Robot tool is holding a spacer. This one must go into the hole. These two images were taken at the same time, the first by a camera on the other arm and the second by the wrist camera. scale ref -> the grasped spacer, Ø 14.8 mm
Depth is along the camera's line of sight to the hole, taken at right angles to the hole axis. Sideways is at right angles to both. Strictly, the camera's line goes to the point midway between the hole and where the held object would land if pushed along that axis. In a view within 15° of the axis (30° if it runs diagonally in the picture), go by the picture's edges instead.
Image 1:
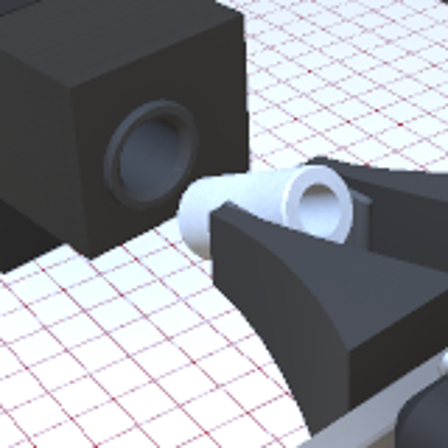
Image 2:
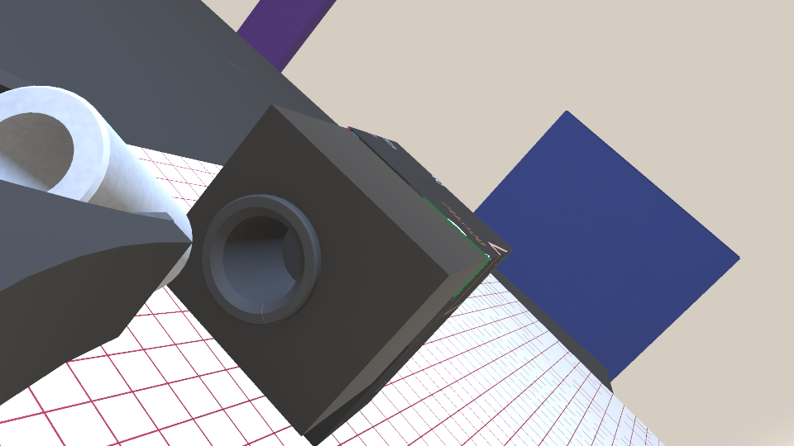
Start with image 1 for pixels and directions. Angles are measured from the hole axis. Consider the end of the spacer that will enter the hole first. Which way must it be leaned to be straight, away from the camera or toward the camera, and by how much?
Toward the camera, 19°

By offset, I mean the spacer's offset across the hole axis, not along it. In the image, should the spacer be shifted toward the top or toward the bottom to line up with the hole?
Toward the top

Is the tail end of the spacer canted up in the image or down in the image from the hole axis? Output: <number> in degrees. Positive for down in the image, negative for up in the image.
-20

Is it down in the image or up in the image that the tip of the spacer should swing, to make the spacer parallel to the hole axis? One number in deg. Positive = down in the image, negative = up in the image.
-20

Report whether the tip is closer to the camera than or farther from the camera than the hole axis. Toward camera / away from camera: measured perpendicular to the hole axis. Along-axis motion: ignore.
closer
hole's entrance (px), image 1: (155, 158)
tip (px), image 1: (212, 218)
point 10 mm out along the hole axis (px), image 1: (189, 177)
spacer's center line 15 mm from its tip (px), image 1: (264, 214)
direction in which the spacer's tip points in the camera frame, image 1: [-0.56, 0.06, 0.83]
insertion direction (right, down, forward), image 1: [-0.63, -0.38, 0.67]
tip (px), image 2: (136, 242)
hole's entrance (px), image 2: (256, 260)
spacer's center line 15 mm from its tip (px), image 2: (90, 206)
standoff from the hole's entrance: 23 mm
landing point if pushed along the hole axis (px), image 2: (233, 235)
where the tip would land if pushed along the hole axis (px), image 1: (131, 169)

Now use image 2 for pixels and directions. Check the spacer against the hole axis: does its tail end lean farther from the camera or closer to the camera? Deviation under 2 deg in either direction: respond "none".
closer
